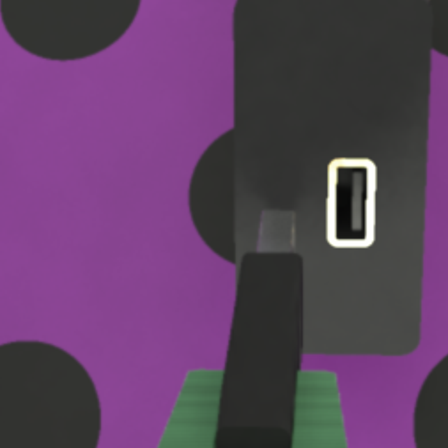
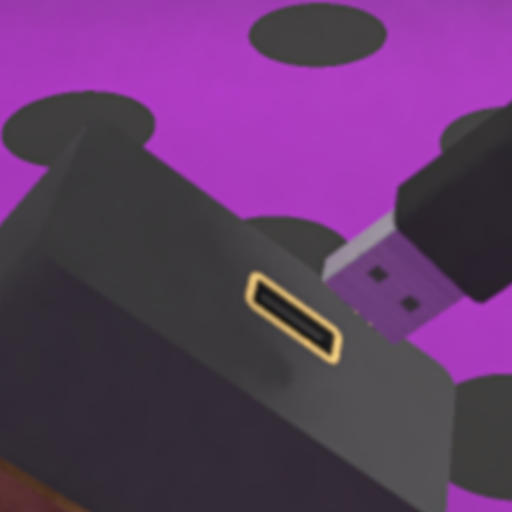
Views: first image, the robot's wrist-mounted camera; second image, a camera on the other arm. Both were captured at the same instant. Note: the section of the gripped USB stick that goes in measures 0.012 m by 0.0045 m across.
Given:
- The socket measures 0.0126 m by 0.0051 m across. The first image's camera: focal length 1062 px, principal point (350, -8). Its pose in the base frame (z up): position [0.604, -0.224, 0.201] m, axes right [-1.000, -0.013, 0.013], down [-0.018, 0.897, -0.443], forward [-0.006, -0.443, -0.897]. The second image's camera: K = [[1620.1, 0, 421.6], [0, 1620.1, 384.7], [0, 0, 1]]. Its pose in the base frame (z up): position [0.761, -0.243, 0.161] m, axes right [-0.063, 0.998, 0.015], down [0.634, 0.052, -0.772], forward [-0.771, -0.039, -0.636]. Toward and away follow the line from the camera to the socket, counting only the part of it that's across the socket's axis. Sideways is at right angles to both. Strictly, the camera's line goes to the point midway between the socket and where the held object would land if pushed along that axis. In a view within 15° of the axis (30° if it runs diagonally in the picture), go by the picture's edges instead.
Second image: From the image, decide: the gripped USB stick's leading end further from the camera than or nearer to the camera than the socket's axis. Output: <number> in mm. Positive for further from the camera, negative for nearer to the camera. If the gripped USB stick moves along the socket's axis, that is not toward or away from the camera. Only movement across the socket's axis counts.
-9.5
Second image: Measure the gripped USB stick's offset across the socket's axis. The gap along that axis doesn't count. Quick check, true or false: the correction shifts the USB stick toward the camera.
False
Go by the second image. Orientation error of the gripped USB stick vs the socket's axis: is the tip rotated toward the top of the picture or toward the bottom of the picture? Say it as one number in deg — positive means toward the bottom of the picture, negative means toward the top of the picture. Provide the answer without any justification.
-6.0
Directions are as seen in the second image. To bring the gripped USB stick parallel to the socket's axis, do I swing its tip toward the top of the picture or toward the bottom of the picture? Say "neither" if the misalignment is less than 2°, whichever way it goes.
Down
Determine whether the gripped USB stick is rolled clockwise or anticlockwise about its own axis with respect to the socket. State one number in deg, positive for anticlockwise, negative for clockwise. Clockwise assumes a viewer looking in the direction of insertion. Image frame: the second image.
0.0
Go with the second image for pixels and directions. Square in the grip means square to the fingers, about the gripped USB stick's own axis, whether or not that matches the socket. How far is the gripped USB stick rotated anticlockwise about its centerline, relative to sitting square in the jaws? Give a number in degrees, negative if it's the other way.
0.0
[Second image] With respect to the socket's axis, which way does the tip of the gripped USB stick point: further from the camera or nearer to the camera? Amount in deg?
Nearer, 2.5°
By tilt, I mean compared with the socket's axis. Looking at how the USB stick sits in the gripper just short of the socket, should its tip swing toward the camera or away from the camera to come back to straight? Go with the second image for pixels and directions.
Its tip should swing 2.5° away from the camera.
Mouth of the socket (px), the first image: (351, 203)
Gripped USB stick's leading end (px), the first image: (278, 245)
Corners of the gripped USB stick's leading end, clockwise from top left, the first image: (262, 209), (294, 209), (294, 281), (263, 281)
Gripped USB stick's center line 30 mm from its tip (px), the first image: (262, 396)
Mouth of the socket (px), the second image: (294, 318)
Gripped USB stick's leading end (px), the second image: (359, 303)
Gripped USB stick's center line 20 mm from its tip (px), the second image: (492, 208)
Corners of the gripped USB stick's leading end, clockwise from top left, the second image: (324, 258), (396, 323), (393, 347), (320, 282)
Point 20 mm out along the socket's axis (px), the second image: (399, 220)
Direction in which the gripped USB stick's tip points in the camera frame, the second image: [-0.74, 0.49, 0.46]
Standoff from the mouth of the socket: 13.9 mm
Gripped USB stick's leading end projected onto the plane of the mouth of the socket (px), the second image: (284, 371)
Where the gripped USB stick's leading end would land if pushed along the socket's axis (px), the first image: (284, 203)
